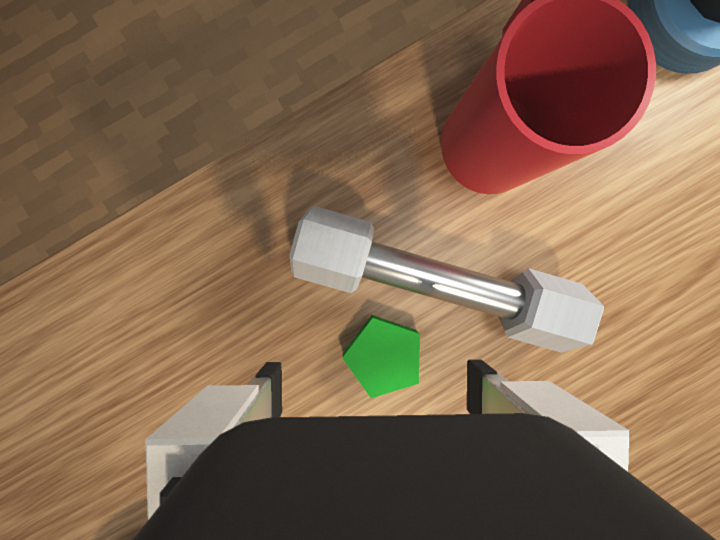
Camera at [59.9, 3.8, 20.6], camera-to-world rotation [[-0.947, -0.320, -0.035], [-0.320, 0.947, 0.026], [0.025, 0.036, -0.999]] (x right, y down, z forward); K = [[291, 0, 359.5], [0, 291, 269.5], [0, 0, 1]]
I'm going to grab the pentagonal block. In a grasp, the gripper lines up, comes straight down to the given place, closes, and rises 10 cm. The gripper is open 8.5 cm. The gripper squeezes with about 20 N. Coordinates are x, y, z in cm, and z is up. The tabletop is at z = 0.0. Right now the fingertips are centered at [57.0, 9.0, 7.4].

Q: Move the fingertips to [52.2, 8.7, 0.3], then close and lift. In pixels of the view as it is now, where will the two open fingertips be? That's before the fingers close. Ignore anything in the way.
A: [372, 360] and [492, 358]

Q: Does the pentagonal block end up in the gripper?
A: No.

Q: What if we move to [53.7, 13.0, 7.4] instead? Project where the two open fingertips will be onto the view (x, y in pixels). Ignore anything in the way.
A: [322, 490] and [503, 486]

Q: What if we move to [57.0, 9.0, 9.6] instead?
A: [268, 412] and [488, 409]
